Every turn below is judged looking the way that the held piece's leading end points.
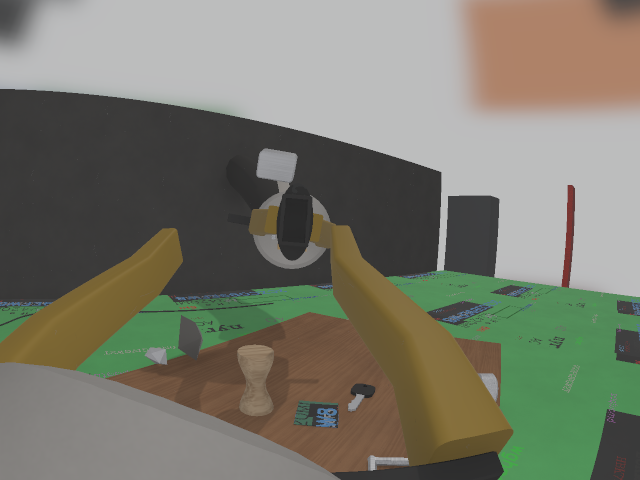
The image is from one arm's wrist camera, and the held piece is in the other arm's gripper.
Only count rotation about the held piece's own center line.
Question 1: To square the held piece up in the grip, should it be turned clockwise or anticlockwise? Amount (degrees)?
Anticlockwise, 5.6°
